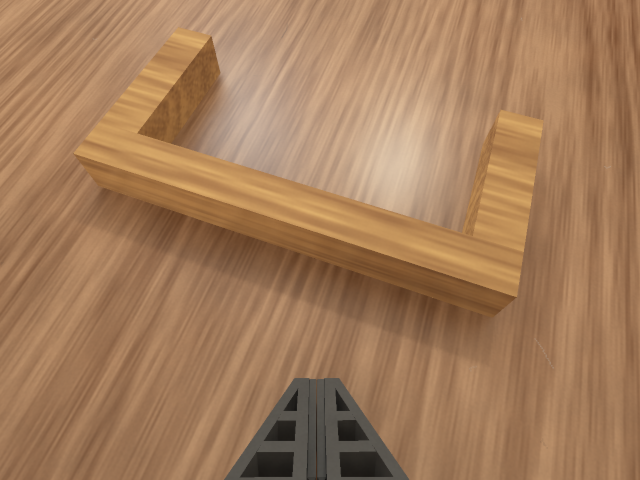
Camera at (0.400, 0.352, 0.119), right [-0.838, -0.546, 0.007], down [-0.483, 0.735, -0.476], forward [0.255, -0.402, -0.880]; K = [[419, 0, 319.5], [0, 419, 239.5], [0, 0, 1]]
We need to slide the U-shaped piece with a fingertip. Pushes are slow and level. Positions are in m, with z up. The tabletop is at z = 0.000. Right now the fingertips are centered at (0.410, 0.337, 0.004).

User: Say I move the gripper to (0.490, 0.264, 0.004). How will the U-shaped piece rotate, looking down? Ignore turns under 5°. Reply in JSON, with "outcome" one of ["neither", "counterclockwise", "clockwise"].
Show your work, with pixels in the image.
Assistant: The push goes from (316, 387) to (244, 100).
In the image, it goes mostly up.
The center of mass is at (302, 180). Projected to the push's height, it's at (303, 187).
The push's line passes left of the center of mass.
Pushing up, left of the center of mass, turns it clockwise.
Answer: {"outcome": "clockwise"}

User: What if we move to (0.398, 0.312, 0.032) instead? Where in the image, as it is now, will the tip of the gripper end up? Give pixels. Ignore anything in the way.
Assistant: (423, 297)

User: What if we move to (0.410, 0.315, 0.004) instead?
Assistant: (358, 321)
